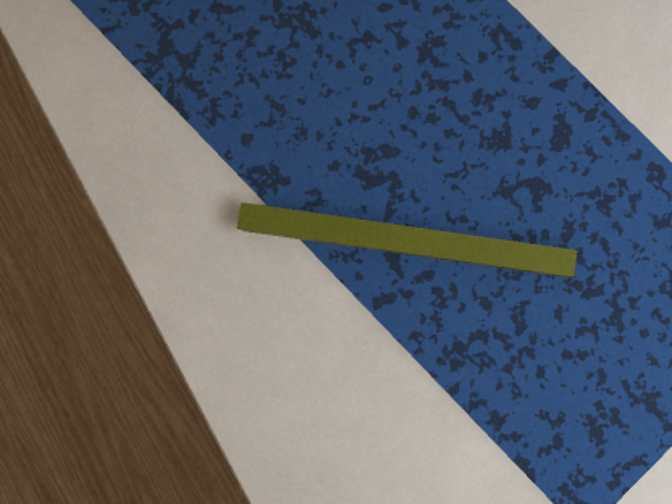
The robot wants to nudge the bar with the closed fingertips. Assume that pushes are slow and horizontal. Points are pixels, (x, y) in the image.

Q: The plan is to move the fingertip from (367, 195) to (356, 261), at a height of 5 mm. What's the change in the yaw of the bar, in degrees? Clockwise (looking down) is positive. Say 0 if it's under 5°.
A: -19
